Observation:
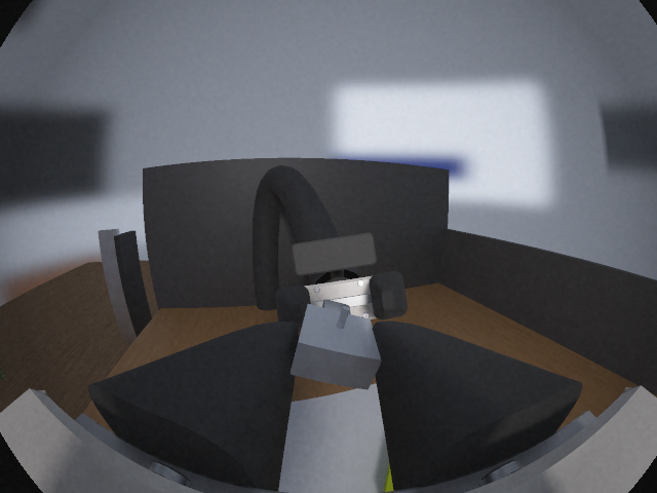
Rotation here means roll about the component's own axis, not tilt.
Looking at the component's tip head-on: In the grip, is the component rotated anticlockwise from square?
Yes
